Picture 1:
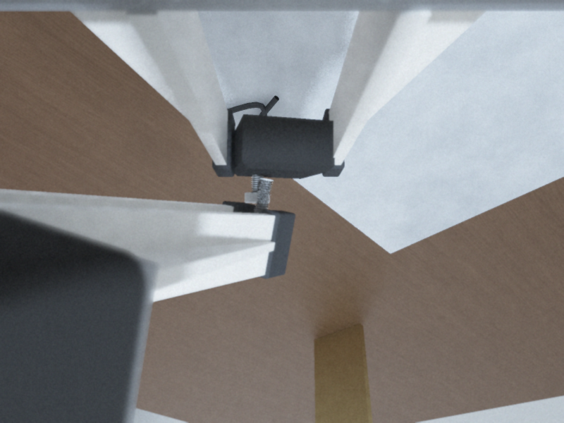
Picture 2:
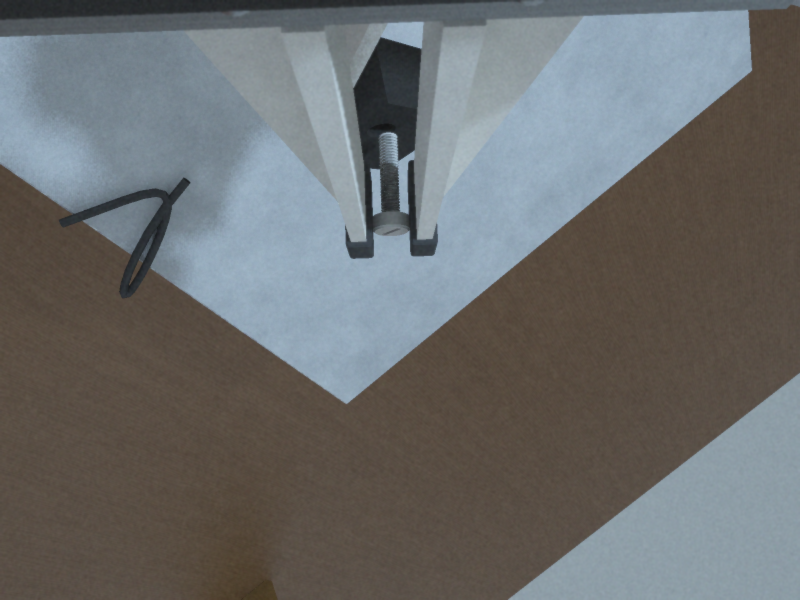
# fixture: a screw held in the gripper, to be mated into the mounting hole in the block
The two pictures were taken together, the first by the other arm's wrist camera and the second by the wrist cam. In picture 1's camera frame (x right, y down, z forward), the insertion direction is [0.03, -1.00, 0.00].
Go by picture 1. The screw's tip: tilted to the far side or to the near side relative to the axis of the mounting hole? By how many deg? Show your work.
If it were straight, the screw would be seen about 86° from end-on
It's seen about 90° from end-on
Its tail end leans 90 - 86 = 4° to the far side, so its tip points to the near side
=> near side, 4°

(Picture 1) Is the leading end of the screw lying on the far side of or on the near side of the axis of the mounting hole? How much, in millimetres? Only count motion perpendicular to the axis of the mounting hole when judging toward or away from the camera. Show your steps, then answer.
Picture 1: tip at (266, 178), mounting hole at (264, 172)
Picture 2: tip at (387, 136), mounting hole at (381, 130)
Let g be the gap along the axis, d the offset away from picture 1's camera, and s the offset to the right in picture 1
s ≈ 1.0 mm
In picture 1 it looks 2.5 mm out along the axis: 1.0 g + 0.08 d = 2.5
In picture 2 it looks 1.7 mm across the axis (right is positive): -0.55 d + 0.84 s = 1.7
Solving: g = 2.6 mm, d = -1.6 mm
=> near side, 1.6 mm

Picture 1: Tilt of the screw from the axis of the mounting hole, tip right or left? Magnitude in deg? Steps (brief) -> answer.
Tip at (266, 178)
10 mm back along its center line: (262, 203)
If it were straight, that would be at (265, 203)
The difference has a component of 3.5 px left
At about 2.45 px/mm, that's 3.5 / 2.45 = 1.4 mm
Its tail end leans asin(1.4 / 10) = 8° that way, so its tip points right
=> right, 8°
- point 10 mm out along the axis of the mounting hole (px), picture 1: (263, 196)
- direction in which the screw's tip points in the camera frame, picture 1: [0.18, -0.98, -0.06]
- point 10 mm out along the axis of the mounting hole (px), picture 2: (387, 160)
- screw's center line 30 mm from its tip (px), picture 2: (391, 229)
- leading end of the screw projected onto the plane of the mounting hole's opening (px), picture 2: (386, 128)
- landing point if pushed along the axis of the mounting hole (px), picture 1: (266, 172)

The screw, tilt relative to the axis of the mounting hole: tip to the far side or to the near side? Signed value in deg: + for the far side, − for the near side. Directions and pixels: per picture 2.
1

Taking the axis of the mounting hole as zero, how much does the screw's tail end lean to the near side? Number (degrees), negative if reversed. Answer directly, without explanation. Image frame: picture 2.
1
